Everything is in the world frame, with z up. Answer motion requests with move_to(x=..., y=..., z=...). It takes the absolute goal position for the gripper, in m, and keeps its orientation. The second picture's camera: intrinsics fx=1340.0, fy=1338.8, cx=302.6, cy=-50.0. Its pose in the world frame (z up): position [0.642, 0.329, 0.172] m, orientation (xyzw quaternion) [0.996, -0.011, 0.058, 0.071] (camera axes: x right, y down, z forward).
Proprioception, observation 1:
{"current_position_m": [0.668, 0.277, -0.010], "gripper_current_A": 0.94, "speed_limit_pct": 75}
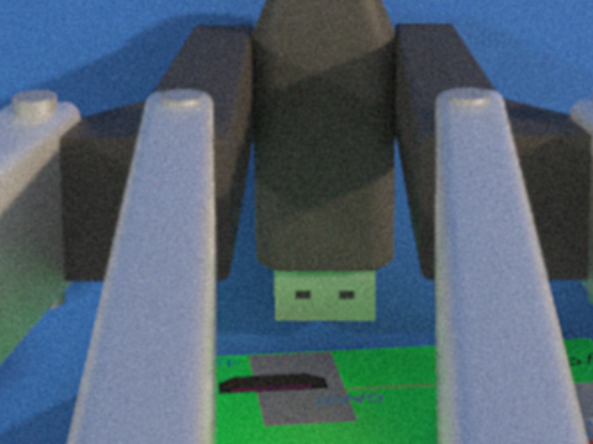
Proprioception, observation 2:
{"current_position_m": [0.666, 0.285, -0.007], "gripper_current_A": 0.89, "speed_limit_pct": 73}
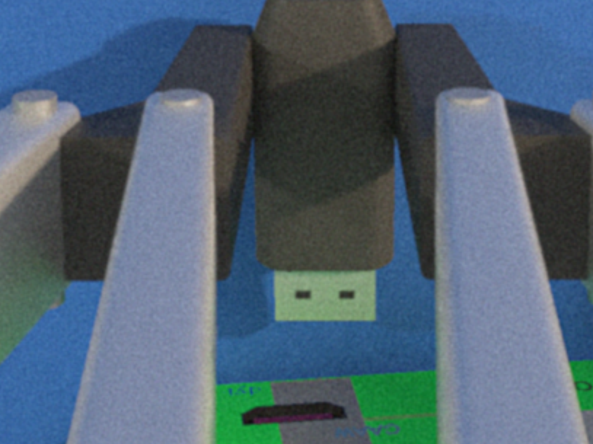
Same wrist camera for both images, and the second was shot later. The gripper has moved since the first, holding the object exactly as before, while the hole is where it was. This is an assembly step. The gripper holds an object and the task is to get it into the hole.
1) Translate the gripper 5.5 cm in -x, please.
move_to(x=0.611, y=0.285, z=-0.007)

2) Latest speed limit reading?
73%
